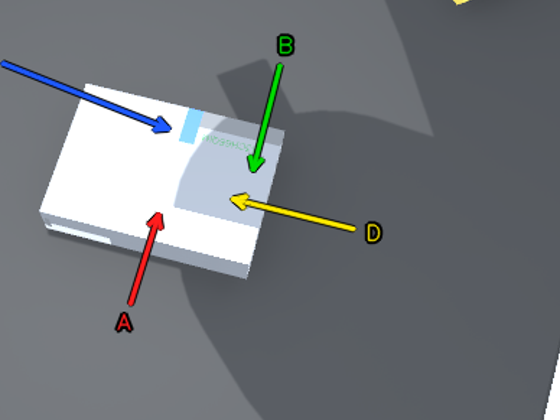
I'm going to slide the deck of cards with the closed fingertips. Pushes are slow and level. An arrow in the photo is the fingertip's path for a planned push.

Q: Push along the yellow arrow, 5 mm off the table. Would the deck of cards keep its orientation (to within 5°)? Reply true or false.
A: true

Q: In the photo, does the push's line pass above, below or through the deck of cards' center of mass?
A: Through it

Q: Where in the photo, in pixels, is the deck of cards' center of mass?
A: (165, 179)

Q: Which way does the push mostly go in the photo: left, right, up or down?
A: left
